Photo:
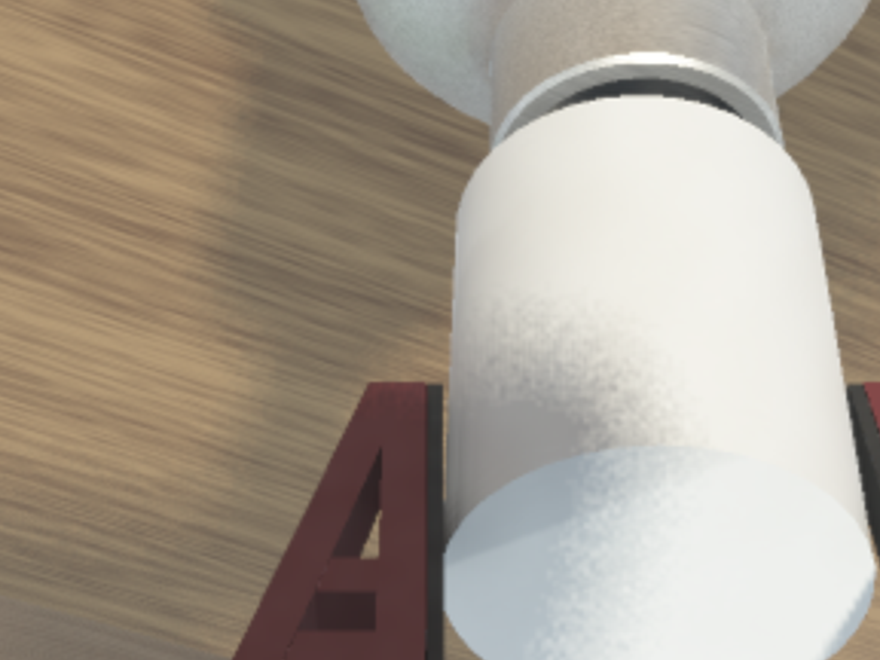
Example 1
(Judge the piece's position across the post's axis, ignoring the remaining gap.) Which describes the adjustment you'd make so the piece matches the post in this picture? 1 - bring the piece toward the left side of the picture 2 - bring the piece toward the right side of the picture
2
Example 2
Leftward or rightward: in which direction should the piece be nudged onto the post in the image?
Rightward
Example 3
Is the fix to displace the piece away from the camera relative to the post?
No
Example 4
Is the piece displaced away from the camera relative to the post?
Yes
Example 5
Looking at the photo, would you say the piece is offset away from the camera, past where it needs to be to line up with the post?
Yes
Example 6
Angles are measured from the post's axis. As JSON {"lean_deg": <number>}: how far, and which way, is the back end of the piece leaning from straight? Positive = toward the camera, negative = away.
{"lean_deg": 4}
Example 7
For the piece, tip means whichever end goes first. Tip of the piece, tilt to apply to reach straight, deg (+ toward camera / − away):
4°
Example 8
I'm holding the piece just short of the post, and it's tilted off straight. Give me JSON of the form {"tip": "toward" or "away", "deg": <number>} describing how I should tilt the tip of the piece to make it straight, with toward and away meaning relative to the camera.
{"tip": "toward", "deg": 4}
